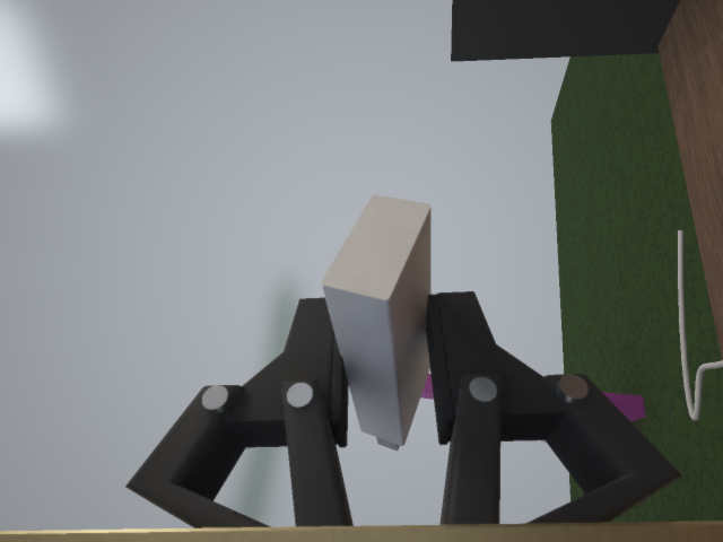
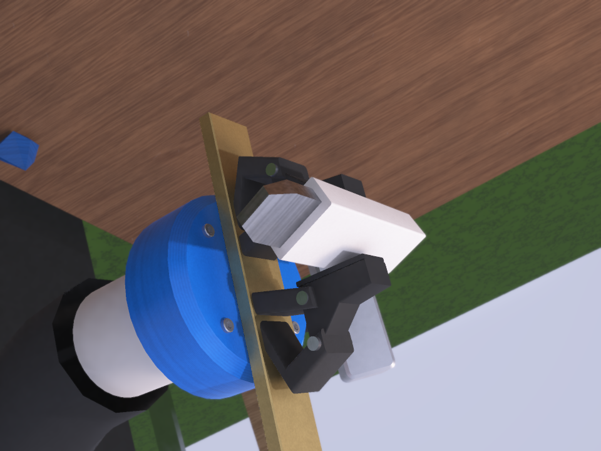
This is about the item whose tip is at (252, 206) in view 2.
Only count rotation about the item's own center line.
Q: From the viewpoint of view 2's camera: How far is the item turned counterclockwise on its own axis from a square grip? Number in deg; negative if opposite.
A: 22.1

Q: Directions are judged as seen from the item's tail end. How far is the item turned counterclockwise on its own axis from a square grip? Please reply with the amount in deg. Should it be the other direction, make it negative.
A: -22.1

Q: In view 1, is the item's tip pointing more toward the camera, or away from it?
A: away
